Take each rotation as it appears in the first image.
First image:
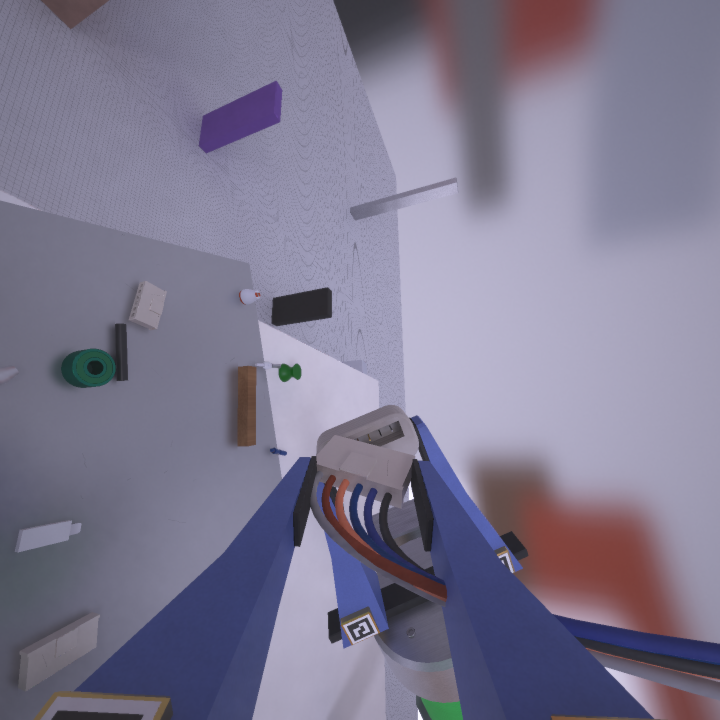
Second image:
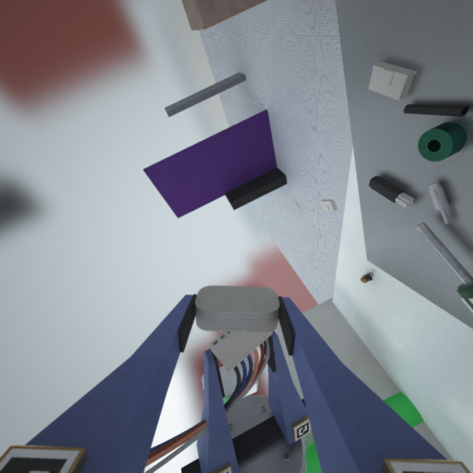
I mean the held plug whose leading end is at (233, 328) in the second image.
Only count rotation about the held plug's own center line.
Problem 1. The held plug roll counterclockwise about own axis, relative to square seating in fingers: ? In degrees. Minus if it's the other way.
2
